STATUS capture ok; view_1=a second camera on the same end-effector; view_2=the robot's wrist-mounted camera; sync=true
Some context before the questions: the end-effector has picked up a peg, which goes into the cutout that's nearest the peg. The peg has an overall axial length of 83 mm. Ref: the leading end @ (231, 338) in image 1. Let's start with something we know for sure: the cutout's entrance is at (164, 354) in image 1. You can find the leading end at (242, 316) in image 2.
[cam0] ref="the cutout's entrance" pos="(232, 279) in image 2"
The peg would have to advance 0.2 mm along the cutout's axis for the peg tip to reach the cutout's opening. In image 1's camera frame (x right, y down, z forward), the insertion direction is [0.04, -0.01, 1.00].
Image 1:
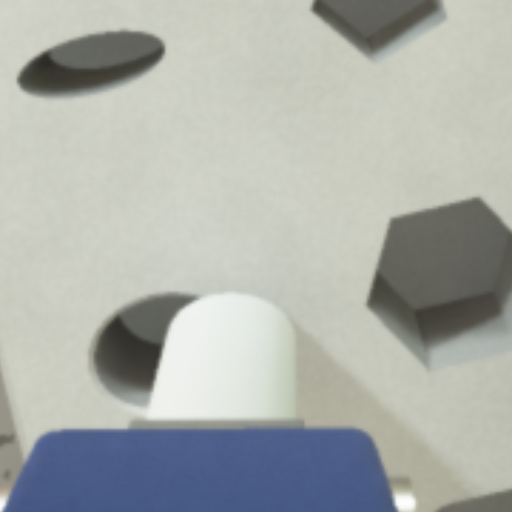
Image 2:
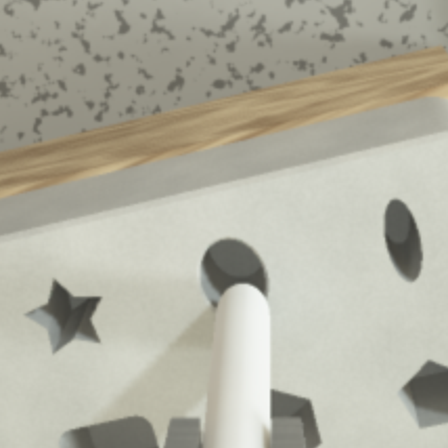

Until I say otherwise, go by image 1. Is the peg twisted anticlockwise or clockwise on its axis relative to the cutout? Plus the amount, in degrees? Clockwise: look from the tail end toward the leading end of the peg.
clockwise, 14°

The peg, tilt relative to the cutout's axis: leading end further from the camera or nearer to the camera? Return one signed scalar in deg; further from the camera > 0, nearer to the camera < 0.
1

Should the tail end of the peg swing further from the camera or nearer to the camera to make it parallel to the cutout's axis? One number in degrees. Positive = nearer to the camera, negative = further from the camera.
-1

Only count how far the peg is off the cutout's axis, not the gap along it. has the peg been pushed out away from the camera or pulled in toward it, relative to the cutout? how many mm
pulled in toward the camera, 3.9 mm

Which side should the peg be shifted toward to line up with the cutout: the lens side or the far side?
the far side

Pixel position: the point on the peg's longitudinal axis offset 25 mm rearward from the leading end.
(223, 407)

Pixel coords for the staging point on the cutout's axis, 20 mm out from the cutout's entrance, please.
(150, 411)

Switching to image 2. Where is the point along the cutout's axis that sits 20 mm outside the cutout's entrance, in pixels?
(229, 315)

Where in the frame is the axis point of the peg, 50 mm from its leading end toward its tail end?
(237, 425)

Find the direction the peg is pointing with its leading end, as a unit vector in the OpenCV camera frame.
[0.00, -0.34, 0.94]

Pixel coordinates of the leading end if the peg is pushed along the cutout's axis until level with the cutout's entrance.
(242, 316)

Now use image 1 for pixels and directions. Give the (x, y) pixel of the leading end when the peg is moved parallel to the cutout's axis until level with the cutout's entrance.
(231, 337)
